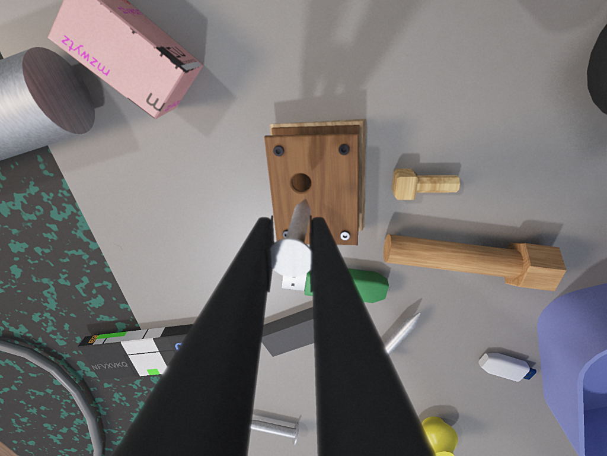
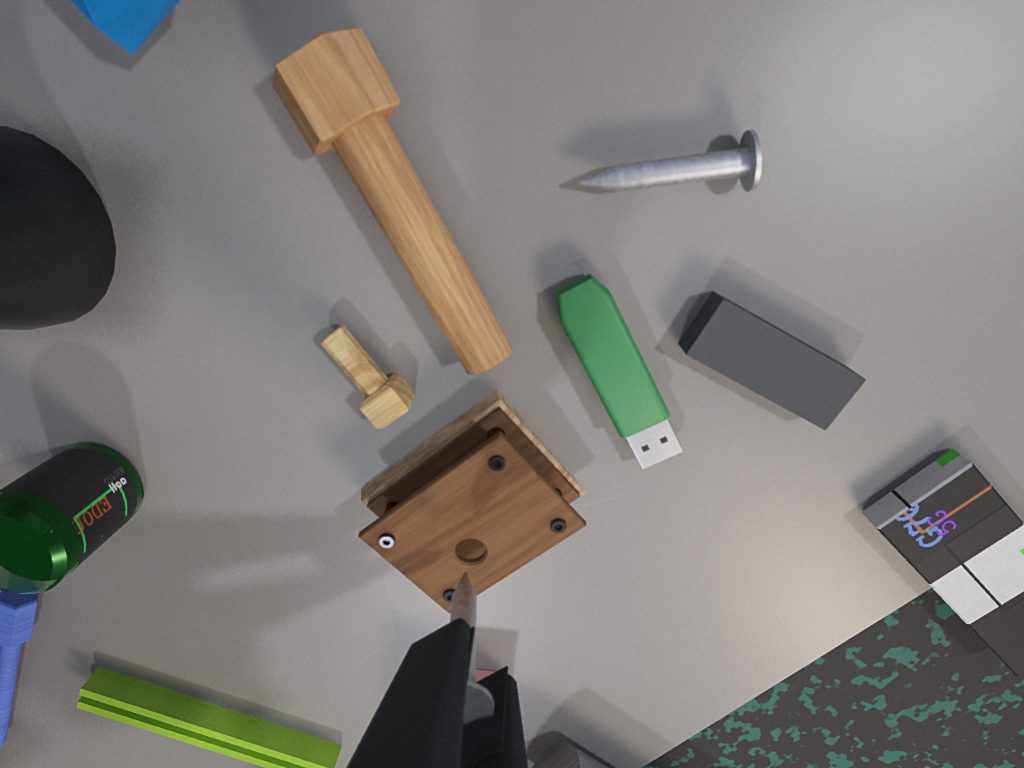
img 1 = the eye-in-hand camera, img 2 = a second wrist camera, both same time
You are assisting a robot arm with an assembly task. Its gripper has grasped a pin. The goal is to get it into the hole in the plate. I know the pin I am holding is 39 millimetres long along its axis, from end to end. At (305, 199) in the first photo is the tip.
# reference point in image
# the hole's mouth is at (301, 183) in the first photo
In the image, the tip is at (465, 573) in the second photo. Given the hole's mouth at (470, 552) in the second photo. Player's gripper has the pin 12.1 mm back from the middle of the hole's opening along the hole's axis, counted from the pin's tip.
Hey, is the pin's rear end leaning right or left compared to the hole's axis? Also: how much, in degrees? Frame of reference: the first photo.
Right, 2 degrees

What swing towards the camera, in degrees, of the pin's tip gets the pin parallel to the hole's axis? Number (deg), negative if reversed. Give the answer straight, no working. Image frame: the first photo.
-1

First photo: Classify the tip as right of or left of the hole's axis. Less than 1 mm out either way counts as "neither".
Right

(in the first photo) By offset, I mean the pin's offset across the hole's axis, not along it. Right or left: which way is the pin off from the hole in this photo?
It's off to the right.

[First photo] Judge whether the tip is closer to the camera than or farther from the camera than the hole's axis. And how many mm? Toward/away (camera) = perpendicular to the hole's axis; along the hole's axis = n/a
Farther, 0.3 mm
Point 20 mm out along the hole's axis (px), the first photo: (292, 204)
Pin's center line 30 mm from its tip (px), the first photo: (294, 242)
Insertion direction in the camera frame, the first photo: [0.15, -0.48, 0.86]
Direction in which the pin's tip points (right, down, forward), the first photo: [0.12, -0.51, 0.85]
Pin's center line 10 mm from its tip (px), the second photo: (464, 602)
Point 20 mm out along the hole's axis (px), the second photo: (468, 608)
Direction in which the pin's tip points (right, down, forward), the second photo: [-0.04, -0.39, 0.92]
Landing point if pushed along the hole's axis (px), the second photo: (467, 541)
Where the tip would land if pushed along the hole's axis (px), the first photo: (309, 187)

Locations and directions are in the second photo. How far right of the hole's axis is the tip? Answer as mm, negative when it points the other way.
-1.0

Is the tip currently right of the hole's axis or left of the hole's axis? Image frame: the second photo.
Left
